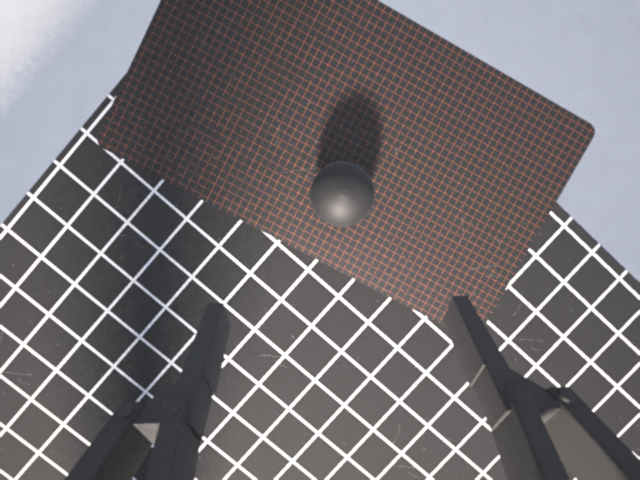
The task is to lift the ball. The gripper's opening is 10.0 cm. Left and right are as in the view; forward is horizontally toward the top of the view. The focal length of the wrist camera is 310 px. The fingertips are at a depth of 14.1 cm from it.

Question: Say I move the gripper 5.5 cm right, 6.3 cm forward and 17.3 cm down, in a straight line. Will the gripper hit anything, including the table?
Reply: Yes

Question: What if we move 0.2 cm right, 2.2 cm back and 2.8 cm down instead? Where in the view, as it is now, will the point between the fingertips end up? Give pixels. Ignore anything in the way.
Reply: (337, 334)

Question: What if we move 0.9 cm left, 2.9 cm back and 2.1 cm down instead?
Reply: (318, 352)

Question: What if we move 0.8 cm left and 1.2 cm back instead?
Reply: (320, 337)

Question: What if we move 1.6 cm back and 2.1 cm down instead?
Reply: (334, 329)

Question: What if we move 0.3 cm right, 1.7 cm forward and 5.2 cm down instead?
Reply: (335, 258)

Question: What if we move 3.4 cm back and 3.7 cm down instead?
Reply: (332, 349)

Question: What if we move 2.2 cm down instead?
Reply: (334, 298)

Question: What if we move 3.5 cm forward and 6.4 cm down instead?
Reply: (330, 229)
